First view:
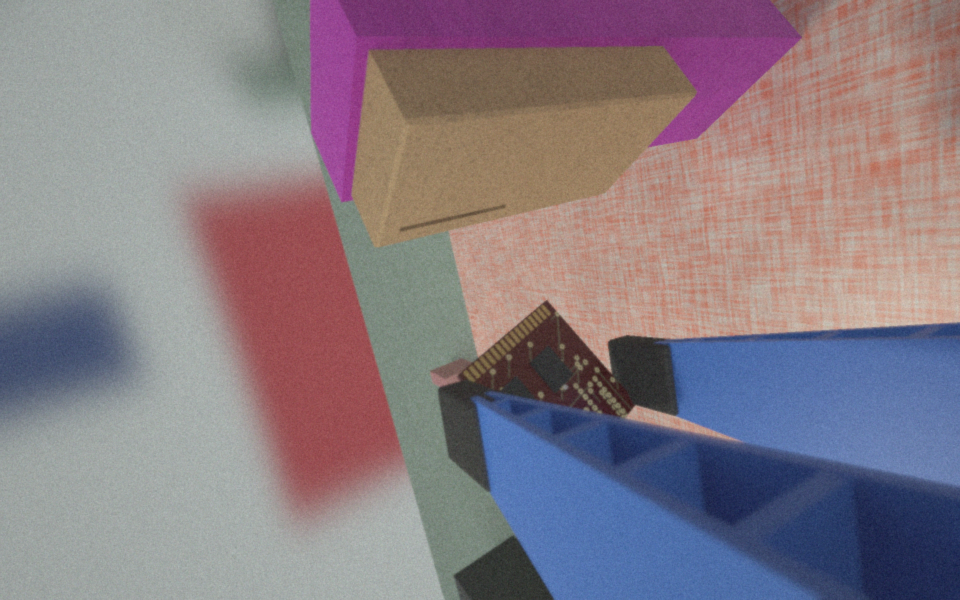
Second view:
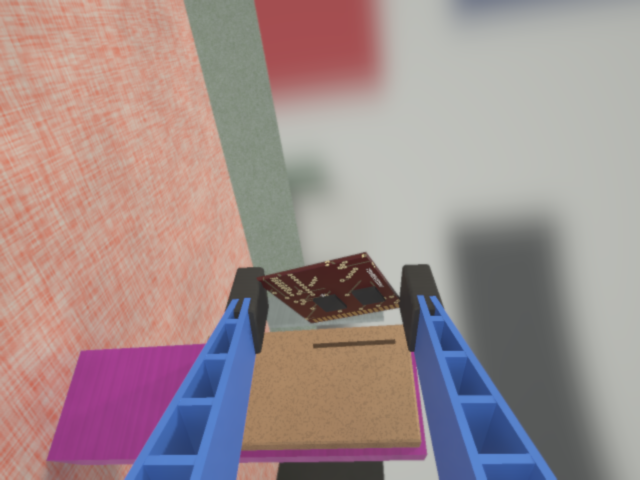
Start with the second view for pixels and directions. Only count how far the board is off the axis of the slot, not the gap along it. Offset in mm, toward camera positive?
2.8 mm

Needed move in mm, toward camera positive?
-2.8 mm

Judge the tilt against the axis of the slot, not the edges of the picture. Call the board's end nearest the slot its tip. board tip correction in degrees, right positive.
-16

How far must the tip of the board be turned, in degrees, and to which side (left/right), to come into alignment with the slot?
16 degrees, left

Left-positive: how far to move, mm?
4.1 mm

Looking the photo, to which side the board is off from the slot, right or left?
Right

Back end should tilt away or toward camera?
toward

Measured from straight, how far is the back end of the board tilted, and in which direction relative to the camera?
4°, away from the camera
